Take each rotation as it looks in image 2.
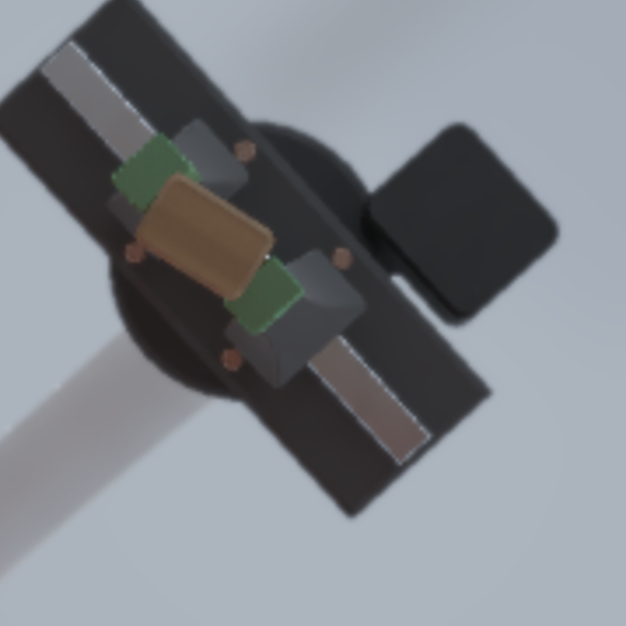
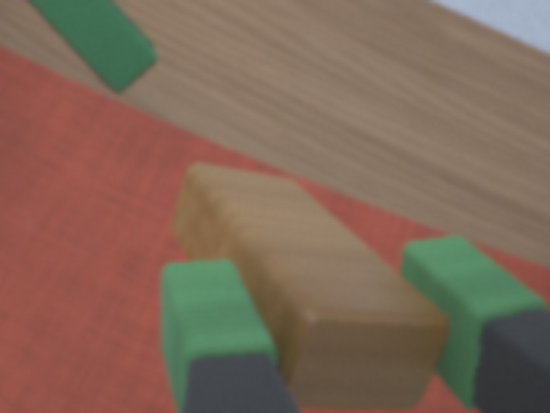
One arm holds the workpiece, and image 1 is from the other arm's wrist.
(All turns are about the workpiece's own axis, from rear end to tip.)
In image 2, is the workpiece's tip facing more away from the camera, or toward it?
Away
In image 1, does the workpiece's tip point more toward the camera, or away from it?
Toward
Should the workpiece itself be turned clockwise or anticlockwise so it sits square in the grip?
Anticlockwise
